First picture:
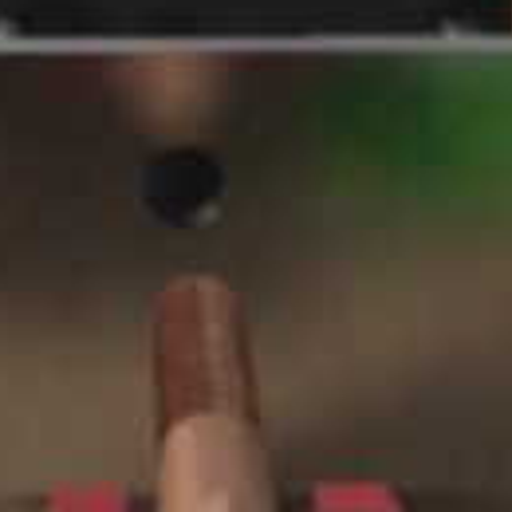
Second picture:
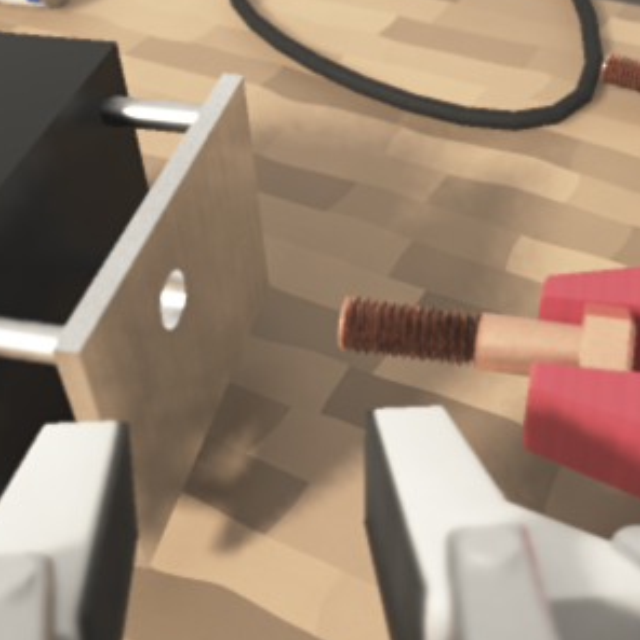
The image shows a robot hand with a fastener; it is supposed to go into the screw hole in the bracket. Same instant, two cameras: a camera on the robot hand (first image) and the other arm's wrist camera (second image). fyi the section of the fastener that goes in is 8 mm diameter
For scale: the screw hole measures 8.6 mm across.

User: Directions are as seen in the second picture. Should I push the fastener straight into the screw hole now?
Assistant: Yes. It's lined up and straight, so guide it straight in.
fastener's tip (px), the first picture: (198, 321)
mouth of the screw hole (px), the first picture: (185, 187)
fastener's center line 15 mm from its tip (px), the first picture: (209, 433)
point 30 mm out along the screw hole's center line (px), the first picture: (201, 355)
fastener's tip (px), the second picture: (344, 322)
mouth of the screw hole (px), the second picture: (173, 299)
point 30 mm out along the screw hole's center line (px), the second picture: (379, 327)
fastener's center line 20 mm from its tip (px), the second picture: (489, 342)
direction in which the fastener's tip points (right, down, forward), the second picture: [-0.97, -0.13, 0.19]
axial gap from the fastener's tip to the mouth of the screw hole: 25 mm
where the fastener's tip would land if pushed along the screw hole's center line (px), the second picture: (173, 299)
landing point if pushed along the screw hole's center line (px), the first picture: (185, 186)

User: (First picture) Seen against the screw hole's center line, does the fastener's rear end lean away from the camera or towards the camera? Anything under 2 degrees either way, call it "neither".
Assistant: neither
